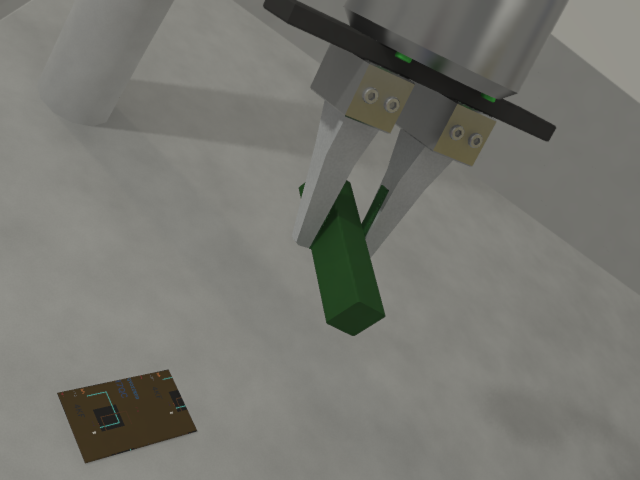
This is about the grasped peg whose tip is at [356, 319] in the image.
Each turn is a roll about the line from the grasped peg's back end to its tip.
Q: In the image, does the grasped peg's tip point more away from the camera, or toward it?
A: Toward
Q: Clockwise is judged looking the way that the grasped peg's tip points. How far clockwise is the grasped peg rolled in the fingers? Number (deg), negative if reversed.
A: -14.5
